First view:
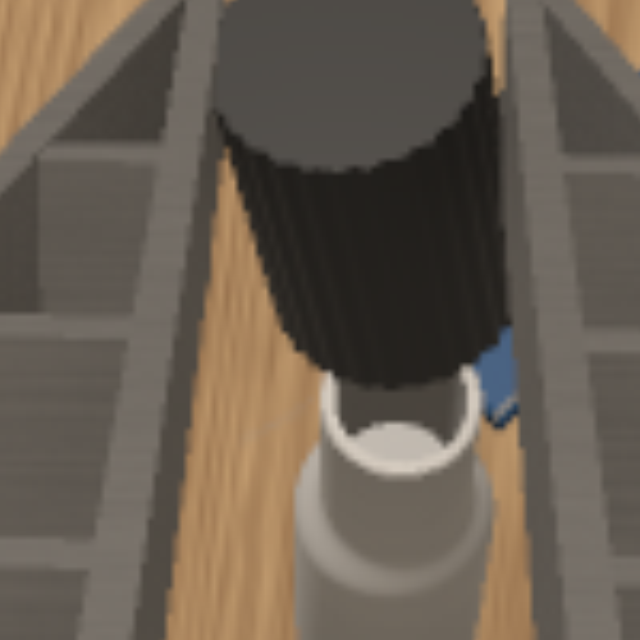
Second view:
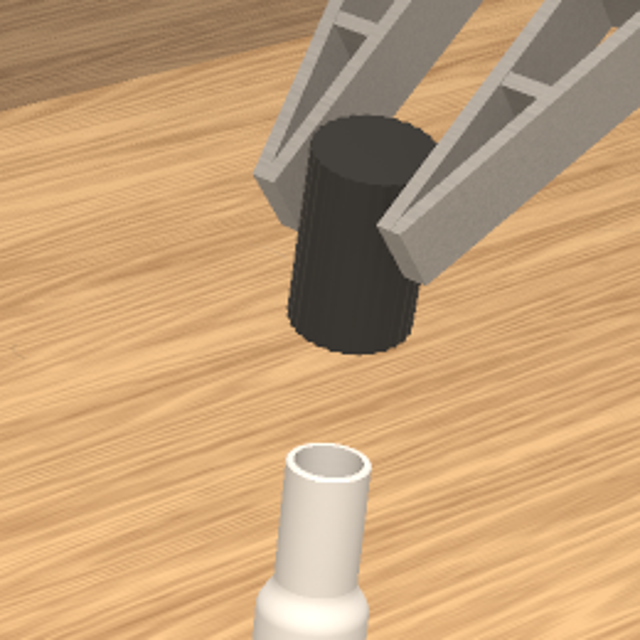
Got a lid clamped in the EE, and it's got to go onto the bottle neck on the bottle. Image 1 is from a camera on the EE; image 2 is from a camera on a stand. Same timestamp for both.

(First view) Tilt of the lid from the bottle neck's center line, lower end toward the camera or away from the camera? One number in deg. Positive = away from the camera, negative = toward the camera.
-7
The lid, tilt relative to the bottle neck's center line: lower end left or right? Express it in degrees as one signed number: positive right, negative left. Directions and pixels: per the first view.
+9
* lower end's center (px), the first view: (397, 278)
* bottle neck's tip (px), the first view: (401, 399)
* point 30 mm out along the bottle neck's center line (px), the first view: (412, 238)
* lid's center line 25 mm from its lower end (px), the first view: (351, 77)
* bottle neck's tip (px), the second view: (328, 461)
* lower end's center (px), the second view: (349, 317)
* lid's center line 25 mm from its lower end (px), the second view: (373, 167)
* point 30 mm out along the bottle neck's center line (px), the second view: (350, 271)
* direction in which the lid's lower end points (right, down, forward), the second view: [-0.07, 0.74, 0.66]
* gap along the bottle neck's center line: 23 mm
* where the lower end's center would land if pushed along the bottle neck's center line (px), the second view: (333, 463)
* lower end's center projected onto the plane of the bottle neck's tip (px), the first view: (390, 399)
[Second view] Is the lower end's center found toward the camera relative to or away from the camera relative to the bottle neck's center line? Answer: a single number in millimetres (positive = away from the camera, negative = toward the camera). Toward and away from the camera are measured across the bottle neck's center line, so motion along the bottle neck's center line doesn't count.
-1
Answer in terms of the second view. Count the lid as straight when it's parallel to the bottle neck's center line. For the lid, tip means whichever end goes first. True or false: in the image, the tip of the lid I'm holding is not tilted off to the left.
False
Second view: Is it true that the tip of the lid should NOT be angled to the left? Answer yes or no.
yes
